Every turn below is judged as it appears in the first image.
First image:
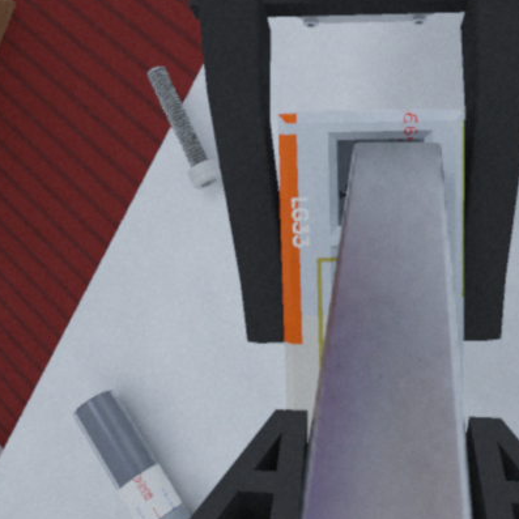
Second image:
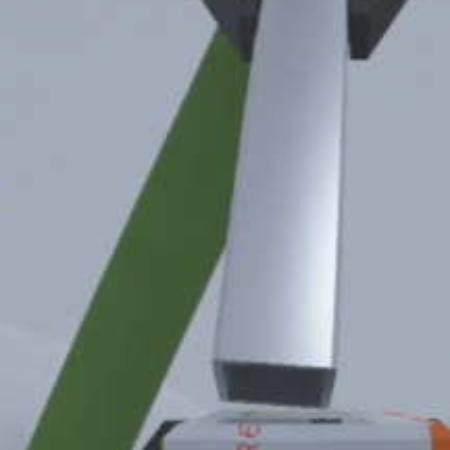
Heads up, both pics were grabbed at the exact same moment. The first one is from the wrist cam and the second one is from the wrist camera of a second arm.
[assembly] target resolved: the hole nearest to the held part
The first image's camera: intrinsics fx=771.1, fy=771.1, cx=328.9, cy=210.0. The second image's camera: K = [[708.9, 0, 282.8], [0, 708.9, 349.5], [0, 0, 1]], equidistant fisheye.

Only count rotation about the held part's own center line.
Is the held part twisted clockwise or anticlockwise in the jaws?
Anticlockwise
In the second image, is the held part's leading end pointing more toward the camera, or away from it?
Toward
